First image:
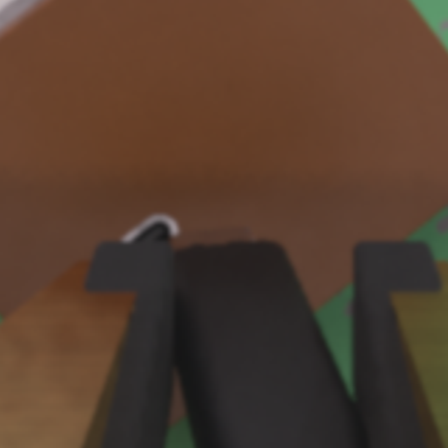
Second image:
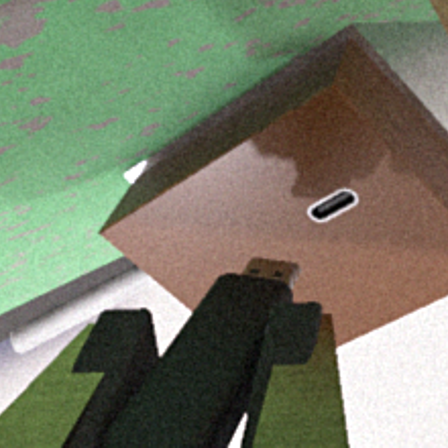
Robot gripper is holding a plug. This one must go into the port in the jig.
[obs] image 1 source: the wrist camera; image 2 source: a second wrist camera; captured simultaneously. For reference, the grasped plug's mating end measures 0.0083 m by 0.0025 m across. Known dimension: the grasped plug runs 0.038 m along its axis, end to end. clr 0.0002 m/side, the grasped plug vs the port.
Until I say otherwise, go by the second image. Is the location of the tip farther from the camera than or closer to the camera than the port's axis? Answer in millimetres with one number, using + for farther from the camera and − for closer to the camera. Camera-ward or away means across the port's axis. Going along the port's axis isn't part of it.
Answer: +5.9
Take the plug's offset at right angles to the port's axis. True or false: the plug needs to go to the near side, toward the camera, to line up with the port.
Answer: True
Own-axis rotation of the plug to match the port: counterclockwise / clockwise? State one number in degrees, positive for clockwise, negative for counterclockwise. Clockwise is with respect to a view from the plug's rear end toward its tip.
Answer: -37
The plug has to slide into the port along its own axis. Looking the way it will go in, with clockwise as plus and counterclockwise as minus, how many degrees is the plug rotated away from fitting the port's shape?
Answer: +37°
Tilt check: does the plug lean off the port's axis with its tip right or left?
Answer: right
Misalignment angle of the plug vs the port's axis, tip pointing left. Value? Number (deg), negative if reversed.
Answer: -9
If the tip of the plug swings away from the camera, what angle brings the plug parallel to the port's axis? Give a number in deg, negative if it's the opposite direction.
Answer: -9
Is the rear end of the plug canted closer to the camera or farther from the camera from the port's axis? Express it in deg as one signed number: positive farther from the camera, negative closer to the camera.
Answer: -9
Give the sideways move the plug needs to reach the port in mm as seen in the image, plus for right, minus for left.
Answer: +5.5 mm
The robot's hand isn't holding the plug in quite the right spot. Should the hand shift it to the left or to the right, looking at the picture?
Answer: It should shift it to the right.
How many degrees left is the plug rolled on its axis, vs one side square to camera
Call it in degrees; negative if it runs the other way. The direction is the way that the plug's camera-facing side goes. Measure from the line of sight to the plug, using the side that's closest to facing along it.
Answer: +29
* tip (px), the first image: x=211, y=239
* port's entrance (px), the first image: x=137, y=250
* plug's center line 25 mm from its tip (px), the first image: x=266, y=405
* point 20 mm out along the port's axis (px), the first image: x=139, y=328
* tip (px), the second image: x=275, y=265
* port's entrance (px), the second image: x=332, y=205
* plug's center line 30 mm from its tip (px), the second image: x=166, y=445
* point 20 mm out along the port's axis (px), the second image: x=300, y=315
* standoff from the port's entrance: 9.0 mm
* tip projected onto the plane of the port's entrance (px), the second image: x=291, y=221
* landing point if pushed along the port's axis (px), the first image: x=204, y=211
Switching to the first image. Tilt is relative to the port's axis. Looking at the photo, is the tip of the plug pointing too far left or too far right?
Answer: It's pointing too far left.
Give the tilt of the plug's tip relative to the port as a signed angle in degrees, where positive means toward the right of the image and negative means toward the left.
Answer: -4°
